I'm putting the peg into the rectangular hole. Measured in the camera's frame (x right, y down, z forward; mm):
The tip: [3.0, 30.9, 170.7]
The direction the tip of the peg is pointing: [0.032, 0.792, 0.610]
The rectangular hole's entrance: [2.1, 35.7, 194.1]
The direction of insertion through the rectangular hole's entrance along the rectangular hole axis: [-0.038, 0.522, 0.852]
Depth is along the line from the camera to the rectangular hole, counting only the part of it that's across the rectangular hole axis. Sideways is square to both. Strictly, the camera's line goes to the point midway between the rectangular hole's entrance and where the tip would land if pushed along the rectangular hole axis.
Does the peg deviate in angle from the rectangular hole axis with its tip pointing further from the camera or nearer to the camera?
Nearer

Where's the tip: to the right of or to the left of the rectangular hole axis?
Right

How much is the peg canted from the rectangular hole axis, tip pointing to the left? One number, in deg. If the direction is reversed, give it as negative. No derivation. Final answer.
-6.5

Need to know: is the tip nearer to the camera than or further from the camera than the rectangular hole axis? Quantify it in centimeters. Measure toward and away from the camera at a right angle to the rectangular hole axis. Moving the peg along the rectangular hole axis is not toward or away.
Nearer, 0.80 cm
